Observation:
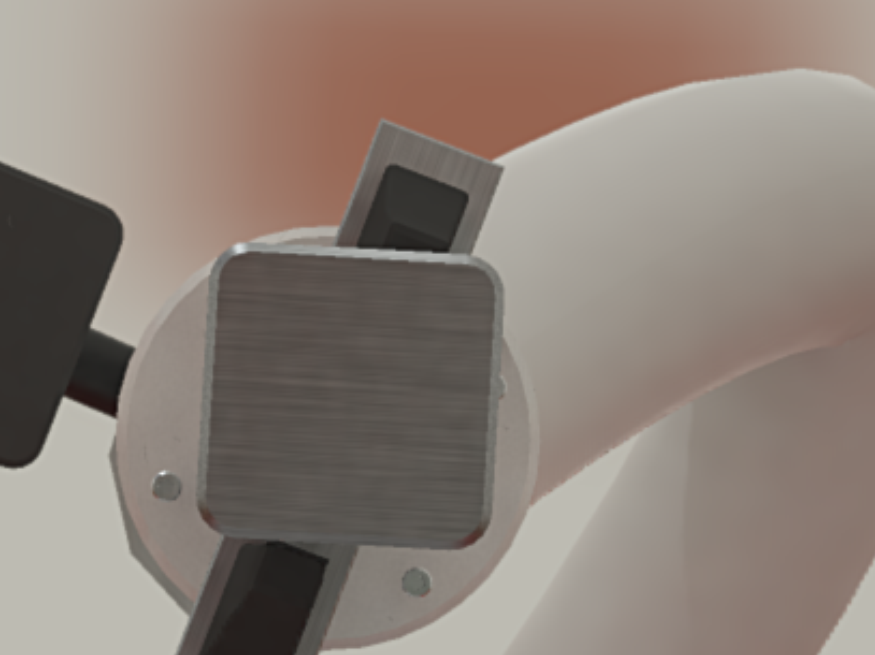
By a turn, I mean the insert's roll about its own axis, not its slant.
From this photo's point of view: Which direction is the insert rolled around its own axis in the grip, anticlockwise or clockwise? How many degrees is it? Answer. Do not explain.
18 deg anticlockwise
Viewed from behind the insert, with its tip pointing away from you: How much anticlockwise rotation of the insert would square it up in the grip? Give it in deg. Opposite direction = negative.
+18
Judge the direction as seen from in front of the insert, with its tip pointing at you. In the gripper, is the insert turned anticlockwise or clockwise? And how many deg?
18 deg anticlockwise
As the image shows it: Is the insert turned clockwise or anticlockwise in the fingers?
anticlockwise
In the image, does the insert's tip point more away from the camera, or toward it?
toward
